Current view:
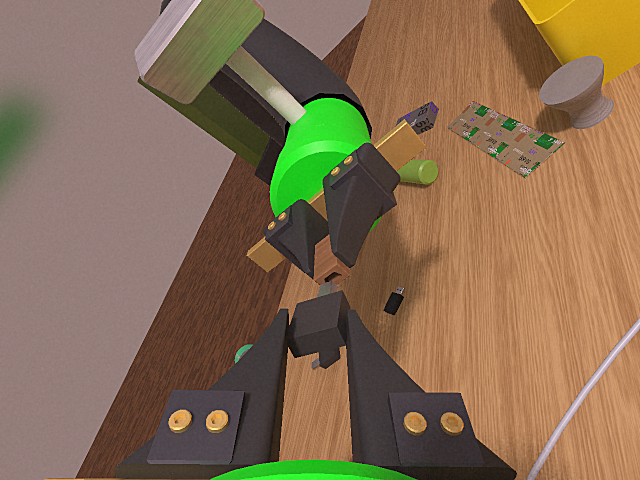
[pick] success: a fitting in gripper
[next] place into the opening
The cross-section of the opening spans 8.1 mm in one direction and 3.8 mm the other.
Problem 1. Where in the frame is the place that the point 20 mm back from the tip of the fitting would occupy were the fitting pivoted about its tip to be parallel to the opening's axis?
(327, 322)
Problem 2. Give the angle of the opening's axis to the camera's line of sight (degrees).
38.6
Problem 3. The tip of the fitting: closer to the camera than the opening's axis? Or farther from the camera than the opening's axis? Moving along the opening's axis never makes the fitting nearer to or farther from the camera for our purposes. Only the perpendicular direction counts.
Farther
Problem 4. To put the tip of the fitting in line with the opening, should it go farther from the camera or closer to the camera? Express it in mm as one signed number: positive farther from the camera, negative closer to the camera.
-2
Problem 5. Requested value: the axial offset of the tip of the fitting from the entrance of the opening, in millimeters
3
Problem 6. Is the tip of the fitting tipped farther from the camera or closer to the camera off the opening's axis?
Farther
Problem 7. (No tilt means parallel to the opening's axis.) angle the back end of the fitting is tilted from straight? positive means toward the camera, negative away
+7.8°
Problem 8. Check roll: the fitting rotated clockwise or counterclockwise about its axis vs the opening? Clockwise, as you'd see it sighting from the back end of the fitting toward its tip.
Clockwise
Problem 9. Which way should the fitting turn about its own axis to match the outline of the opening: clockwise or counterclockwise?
Counterclockwise
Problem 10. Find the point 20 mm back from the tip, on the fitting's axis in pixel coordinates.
(321, 315)
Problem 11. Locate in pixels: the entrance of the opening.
(332, 278)
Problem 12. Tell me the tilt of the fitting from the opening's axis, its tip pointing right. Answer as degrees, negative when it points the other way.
6.8
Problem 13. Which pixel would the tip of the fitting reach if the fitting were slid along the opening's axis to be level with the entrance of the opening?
(327, 281)
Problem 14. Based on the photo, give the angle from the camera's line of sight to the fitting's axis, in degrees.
32.6
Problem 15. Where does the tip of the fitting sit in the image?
(327, 285)
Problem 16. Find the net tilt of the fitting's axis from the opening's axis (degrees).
10.3
